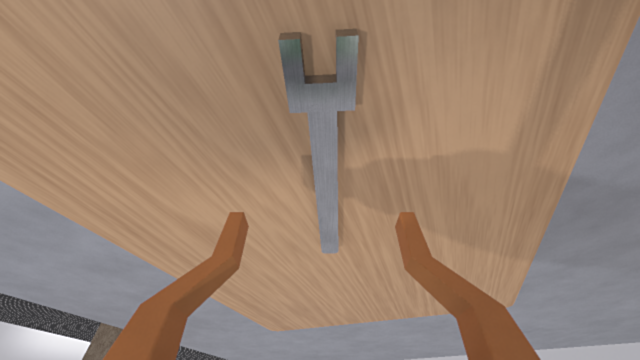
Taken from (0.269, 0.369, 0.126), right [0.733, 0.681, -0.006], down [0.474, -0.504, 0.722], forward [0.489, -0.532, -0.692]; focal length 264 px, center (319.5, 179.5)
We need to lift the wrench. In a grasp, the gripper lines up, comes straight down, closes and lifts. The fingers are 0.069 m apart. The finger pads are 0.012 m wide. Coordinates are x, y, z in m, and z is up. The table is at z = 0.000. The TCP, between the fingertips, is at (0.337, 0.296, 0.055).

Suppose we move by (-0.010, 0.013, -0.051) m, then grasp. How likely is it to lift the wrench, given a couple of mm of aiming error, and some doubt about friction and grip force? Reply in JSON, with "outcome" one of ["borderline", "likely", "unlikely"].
{"outcome": "likely"}
